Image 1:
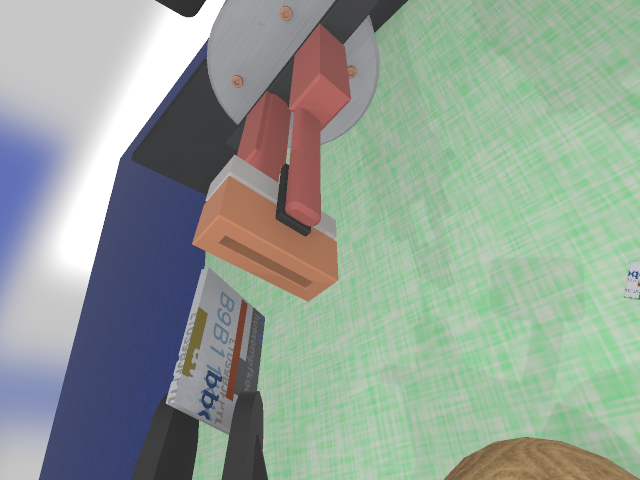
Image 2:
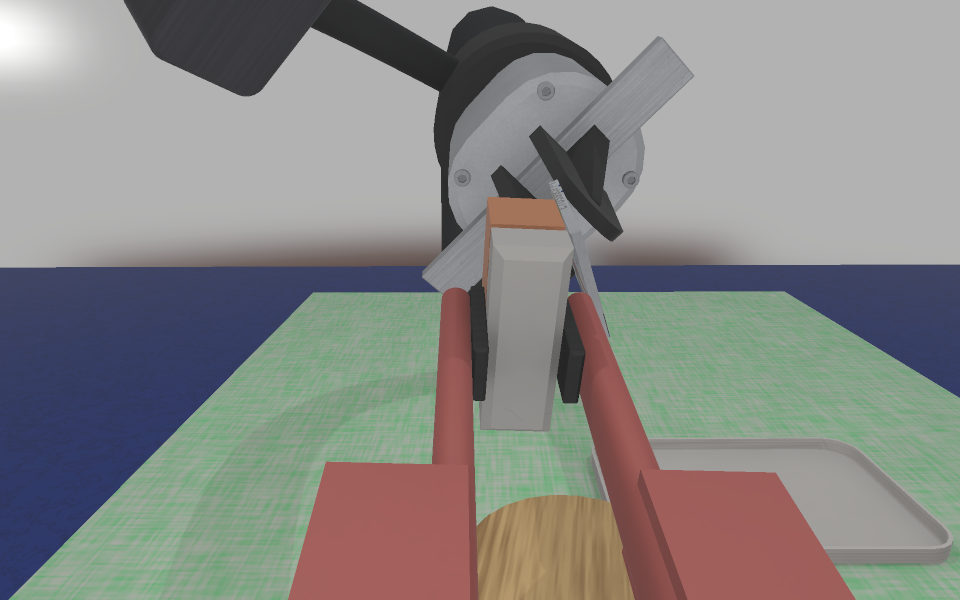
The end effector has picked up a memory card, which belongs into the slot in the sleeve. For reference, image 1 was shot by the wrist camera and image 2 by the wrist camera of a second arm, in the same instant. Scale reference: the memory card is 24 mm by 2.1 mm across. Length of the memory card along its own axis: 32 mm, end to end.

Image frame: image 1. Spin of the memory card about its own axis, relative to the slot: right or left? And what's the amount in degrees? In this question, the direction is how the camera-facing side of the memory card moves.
Right, 22°
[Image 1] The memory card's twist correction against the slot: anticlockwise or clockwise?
The twist correction is anticlockwise.
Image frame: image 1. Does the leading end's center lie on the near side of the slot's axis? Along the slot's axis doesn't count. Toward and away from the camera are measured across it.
No
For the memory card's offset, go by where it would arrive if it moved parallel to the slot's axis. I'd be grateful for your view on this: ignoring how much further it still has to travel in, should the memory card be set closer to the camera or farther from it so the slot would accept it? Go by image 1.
closer
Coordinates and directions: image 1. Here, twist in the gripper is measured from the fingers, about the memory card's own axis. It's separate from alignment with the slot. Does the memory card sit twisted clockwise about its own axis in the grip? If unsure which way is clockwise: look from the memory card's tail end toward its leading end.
No
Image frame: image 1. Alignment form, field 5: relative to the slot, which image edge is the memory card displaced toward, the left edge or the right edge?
Left edge
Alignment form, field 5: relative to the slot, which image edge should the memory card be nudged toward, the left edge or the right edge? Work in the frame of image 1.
Right edge
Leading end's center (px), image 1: (235, 294)
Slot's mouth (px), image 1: (268, 264)
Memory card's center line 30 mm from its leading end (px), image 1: (214, 414)
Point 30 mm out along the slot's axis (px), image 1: (253, 389)
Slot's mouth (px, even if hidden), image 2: (513, 283)
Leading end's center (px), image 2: (591, 287)
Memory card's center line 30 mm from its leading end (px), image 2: (567, 230)
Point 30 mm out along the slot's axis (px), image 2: (503, 226)
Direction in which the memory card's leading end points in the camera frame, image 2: [0.03, 0.46, -0.89]
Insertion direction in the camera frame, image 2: [0.03, 0.46, -0.89]
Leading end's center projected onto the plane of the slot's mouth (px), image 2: (591, 288)
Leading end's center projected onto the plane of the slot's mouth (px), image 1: (235, 294)
